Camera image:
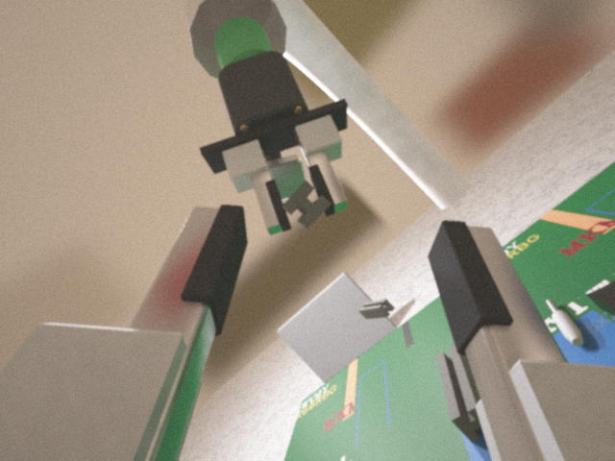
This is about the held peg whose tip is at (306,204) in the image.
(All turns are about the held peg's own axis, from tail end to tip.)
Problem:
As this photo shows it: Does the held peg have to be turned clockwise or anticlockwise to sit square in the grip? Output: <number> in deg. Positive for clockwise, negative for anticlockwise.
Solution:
28

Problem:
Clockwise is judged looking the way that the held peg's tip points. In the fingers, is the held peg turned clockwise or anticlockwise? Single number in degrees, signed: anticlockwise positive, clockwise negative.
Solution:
-28
